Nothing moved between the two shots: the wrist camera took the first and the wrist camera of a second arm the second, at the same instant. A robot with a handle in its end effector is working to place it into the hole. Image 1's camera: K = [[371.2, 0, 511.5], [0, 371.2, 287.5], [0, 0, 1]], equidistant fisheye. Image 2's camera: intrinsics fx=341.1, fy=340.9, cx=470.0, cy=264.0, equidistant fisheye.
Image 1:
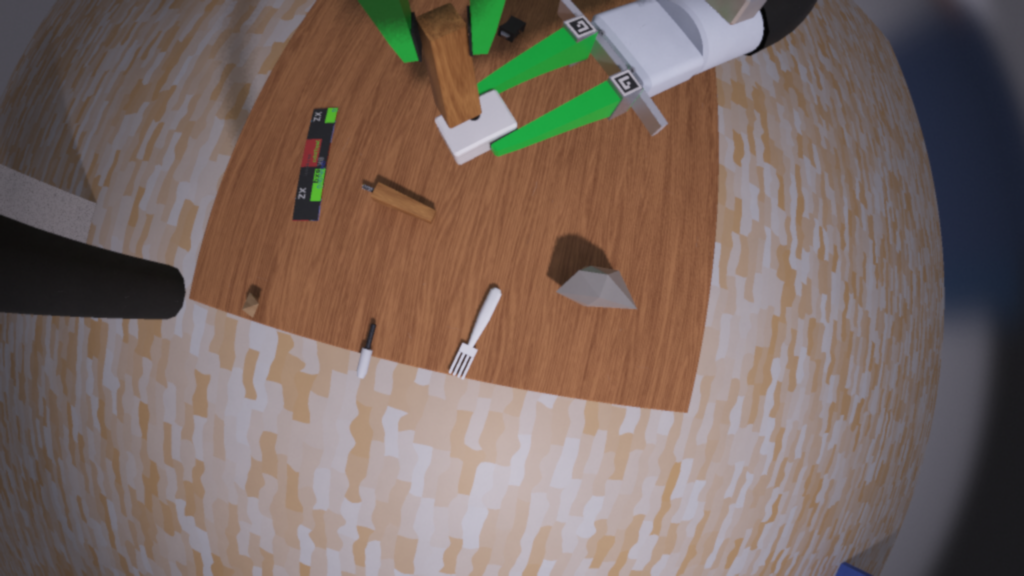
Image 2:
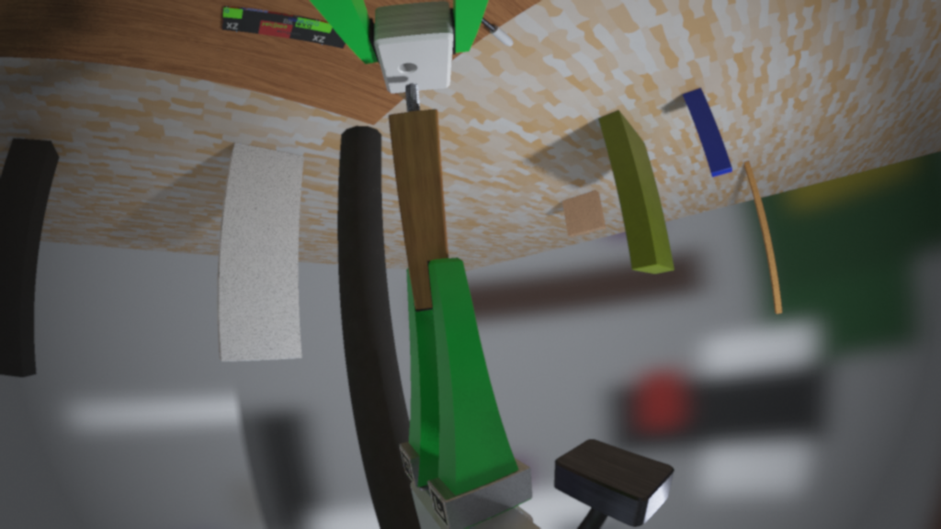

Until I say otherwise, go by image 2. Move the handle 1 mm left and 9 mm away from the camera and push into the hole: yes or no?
No. That move goes the wrong way. Move the handle 1 mm left and 9 mm towards the camera. Then push it straight in.
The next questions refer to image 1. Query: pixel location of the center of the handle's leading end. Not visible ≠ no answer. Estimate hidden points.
(460, 119)
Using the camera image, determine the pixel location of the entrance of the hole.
(473, 114)
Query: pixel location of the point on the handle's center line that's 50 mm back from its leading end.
(452, 78)
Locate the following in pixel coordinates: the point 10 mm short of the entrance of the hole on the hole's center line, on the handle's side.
(472, 107)
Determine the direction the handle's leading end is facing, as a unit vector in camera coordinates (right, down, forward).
[-0.05, -0.04, 1.00]
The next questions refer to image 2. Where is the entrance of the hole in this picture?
(407, 68)
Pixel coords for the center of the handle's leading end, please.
(411, 86)
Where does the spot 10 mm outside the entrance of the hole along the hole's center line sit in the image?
(408, 87)
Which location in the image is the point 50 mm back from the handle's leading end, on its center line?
(421, 193)
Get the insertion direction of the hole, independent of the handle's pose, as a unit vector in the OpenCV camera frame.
[-0.10, -0.99, 0.00]
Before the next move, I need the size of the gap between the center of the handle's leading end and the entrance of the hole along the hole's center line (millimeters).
4 mm
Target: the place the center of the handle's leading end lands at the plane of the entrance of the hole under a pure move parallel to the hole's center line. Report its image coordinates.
(411, 78)
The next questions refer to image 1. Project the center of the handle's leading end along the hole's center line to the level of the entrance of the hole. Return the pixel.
(461, 122)
